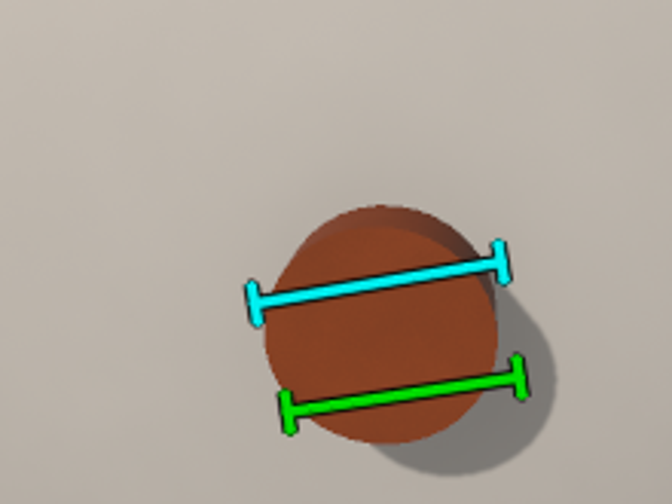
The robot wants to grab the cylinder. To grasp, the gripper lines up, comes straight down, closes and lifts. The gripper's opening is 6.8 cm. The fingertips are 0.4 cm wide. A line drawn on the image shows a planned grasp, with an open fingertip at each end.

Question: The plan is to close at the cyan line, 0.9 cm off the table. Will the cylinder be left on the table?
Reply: No
